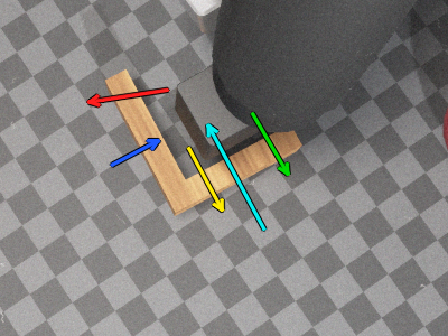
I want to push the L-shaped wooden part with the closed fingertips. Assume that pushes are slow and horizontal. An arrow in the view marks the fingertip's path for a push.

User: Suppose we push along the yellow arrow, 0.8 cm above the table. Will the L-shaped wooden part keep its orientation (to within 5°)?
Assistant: Yes
